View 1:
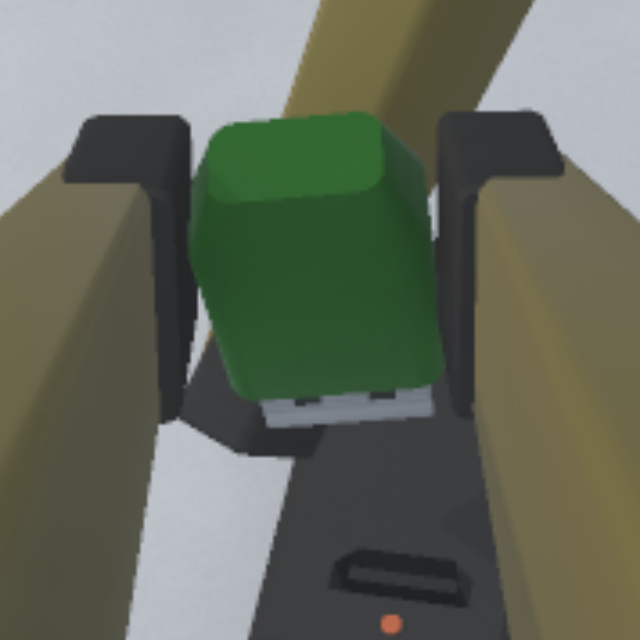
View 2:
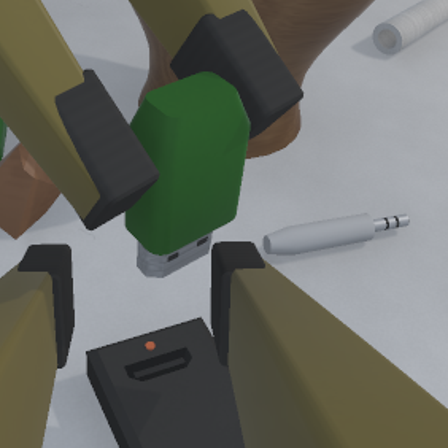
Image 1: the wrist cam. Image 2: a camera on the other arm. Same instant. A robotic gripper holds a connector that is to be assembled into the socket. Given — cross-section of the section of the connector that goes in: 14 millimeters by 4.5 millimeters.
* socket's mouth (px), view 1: [401, 576]
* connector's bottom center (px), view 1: [350, 400]
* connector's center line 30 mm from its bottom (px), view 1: [301, 187]
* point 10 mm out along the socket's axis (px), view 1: [388, 531]
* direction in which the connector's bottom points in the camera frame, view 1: [0.12, 0.61, 0.78]
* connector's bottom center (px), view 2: [177, 258]
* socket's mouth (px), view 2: [160, 365]
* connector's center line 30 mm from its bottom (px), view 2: [190, 114]
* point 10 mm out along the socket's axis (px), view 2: [163, 336]
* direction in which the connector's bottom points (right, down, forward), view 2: [-0.03, 0.66, 0.75]
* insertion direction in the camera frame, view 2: [-0.07, 0.67, 0.74]
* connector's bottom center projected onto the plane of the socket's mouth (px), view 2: [162, 368]
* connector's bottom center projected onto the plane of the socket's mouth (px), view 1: [400, 568]

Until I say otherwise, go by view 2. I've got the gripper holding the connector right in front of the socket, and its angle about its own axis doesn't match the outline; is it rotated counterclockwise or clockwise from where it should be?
It's rotated 13° counterclockwise from where it should be.

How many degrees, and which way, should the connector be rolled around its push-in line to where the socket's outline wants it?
13° clockwise.

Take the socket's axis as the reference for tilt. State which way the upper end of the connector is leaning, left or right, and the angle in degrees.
Left, 2 degrees

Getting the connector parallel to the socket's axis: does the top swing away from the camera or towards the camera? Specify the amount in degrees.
away, 1°

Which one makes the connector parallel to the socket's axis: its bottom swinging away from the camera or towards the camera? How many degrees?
towards, 1°

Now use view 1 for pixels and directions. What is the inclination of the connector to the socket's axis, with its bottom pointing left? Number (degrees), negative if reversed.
2

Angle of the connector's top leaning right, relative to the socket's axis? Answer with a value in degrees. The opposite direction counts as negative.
2

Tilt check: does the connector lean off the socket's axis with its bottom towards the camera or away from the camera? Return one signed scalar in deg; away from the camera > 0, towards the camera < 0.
1

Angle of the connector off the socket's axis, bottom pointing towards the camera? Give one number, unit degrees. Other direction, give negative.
-1
